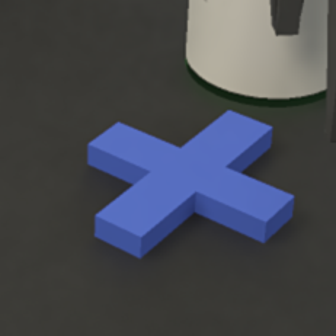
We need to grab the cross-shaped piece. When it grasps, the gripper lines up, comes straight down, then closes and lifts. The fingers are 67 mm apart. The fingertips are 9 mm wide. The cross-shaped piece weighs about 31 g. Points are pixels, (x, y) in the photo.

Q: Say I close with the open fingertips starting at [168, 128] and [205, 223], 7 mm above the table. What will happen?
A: It's held firmly, and lifts cleanly.
